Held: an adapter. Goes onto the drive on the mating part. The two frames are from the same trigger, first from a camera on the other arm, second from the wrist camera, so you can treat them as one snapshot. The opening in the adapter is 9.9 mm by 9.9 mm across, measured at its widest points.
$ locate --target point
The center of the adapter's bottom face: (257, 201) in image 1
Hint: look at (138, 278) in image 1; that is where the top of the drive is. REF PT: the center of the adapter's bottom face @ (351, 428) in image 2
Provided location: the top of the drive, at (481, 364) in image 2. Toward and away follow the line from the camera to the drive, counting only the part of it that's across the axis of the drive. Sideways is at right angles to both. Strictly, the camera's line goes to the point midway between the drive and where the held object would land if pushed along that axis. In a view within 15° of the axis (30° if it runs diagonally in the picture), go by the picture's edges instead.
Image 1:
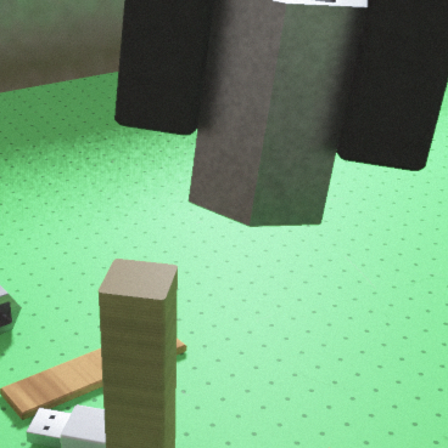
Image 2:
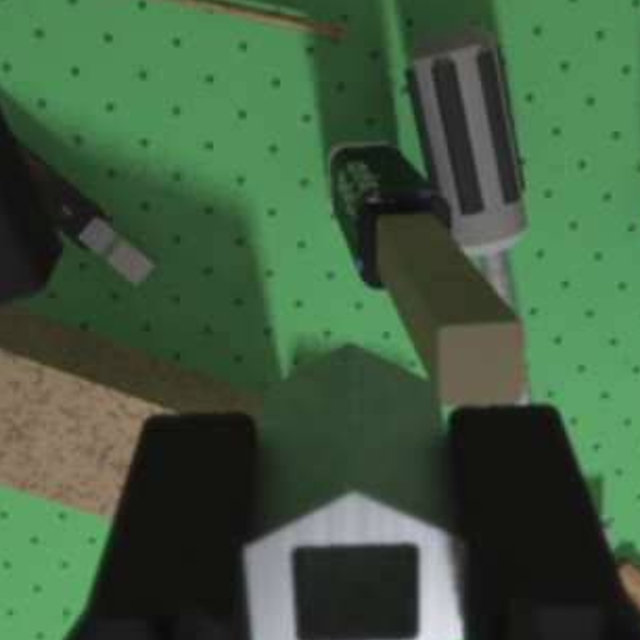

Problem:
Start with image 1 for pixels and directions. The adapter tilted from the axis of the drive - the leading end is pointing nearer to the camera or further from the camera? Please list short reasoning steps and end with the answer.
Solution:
If it were straight, the adapter would be seen about 63° from end-on
It's seen about 70° from end-on
Its rear end leans 70 - 63 = 7° further from the camera, so its leading end points nearer to the camera
So: Nearer
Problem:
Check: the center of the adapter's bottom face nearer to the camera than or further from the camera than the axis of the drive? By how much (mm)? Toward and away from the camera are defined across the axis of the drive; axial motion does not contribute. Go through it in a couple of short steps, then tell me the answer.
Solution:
Image 1: leading end at (257, 201), drive at (138, 278)
Image 2: leading end at (351, 428), drive at (481, 364)
Let g be the gap along the axis, d the offset away from image 1's camera, and s the offset to the right in image 1
s ≈ 15.7 mm
In image 1 it looks 9.6 mm out along the axis: 0.85 g + 0.53 d - 0.04 s = 9.6
In image 2 it looks -1.5 mm out along the axis: 0.39 g + 0.86 d - 0.33 s = -1.5
Solving: g = 13.1 mm, d = -1.6 mm
So: Nearer, 1.6 mm
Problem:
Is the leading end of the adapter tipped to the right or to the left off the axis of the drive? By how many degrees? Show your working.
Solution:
Leading end at (257, 201)
20 mm back along its center line: (284, 43)
If it were straight, that would be at (268, 47)
The difference has a component of 17.8 px to the right
At about 8.62 px/mm, that's 17.8 / 8.62 = 2.1 mm
Its rear end leans asin(2.1 / 20) = 6° that way, so its leading end points to the left
So: Left, 6°
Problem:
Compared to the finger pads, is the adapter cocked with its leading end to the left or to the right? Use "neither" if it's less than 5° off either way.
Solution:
neither
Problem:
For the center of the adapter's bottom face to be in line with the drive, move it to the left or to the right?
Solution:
Left
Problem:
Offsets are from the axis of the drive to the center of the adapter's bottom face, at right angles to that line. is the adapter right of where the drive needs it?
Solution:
yes
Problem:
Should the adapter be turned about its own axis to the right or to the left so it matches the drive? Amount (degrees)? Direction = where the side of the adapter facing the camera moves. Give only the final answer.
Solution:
0°
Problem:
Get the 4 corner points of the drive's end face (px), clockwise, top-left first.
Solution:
(114, 258), (178, 264), (164, 300), (96, 292)
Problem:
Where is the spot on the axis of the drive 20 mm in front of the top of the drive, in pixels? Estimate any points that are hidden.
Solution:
(136, 145)
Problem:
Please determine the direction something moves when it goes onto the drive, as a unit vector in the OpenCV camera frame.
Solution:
[0.03, 0.83, 0.55]
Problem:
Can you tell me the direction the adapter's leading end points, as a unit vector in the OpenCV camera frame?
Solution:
[-0.09, 0.88, 0.46]
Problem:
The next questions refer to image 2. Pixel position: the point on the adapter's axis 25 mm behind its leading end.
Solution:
(356, 588)
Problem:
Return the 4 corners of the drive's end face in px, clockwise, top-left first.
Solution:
(439, 326), (525, 321), (522, 402), (439, 407)
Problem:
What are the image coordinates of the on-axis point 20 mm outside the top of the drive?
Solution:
(526, 435)
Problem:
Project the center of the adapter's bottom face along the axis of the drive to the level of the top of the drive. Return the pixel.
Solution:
(340, 382)
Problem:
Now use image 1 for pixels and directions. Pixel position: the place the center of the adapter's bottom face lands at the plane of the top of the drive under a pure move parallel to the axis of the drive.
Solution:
(251, 286)
